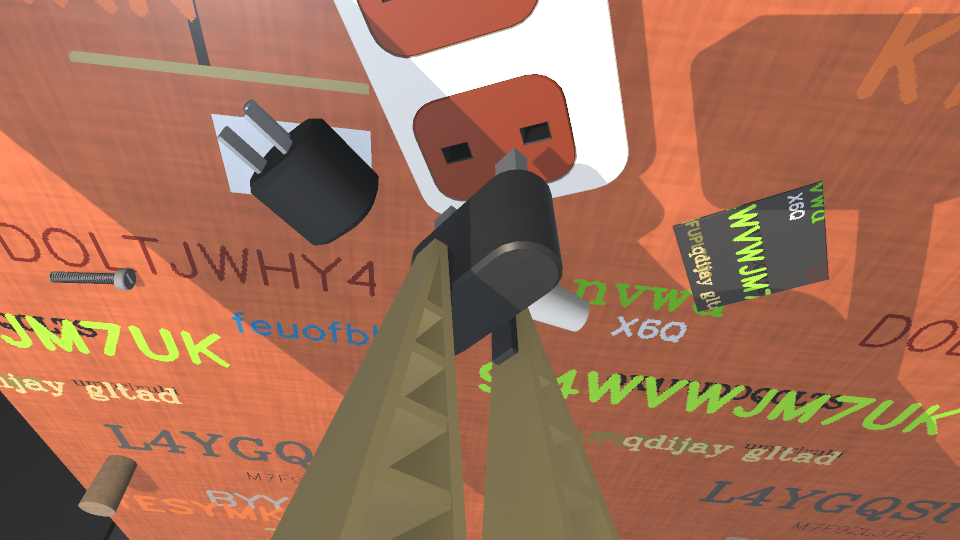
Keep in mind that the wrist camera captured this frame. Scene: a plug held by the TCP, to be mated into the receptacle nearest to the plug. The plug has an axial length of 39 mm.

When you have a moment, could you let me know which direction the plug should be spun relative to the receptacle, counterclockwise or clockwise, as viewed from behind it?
Clockwise
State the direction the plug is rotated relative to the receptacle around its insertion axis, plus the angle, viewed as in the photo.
counterclockwise, 31°
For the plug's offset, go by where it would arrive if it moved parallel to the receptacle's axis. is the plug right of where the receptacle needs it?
no
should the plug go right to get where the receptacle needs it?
yes
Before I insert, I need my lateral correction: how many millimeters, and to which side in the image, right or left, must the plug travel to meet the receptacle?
3.7 mm, right
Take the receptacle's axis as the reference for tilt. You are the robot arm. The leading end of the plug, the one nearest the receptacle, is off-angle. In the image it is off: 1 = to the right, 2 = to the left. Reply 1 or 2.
2
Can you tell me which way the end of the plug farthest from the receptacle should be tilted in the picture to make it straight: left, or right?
Left
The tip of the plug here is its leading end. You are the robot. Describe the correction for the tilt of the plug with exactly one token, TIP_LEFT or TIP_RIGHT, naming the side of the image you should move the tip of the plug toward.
TIP_RIGHT
